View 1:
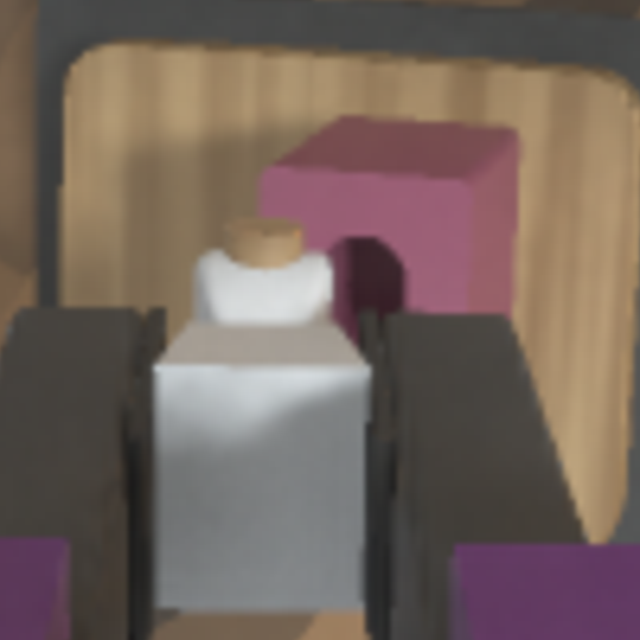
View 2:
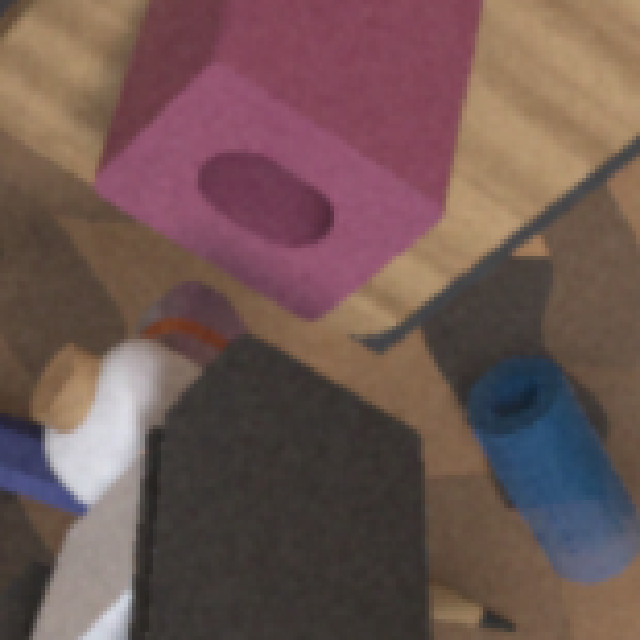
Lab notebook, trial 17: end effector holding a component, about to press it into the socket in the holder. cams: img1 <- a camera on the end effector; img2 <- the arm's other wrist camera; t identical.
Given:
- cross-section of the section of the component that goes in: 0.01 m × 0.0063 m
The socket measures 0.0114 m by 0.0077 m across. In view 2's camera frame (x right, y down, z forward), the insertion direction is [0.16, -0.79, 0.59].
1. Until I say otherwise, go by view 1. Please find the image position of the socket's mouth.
(361, 300)
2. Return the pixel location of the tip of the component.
(263, 312)
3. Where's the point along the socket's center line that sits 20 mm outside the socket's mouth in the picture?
(305, 362)
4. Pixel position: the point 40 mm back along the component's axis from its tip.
(261, 472)
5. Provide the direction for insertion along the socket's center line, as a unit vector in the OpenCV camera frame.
[0.15, -0.26, 0.95]
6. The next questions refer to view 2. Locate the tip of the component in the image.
(201, 301)
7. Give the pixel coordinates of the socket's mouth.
(266, 199)
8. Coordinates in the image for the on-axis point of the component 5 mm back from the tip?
(199, 341)
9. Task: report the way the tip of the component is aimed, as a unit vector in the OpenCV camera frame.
[0.00, -0.67, 0.74]
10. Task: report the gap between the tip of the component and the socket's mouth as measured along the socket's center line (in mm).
6 mm
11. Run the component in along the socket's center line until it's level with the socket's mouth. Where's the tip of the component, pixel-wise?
(216, 244)
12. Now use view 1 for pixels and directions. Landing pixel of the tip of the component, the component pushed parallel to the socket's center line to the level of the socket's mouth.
(281, 294)
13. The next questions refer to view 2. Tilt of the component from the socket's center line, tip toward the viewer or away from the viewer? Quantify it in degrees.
away, 12.6°
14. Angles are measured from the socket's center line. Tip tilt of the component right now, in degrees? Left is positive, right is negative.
+6.8°
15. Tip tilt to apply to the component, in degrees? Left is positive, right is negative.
-6.8°
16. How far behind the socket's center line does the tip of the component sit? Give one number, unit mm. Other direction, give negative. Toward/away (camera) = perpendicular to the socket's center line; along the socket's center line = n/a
6
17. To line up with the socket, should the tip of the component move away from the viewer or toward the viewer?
toward
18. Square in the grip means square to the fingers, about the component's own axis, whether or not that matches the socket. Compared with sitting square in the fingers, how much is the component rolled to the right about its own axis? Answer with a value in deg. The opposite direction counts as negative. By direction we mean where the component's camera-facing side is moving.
0.0
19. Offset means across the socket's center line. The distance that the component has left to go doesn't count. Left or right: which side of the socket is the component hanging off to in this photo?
left
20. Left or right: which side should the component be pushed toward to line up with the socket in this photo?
right
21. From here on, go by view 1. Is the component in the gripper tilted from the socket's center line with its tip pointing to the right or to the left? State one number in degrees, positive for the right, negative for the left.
-14.2
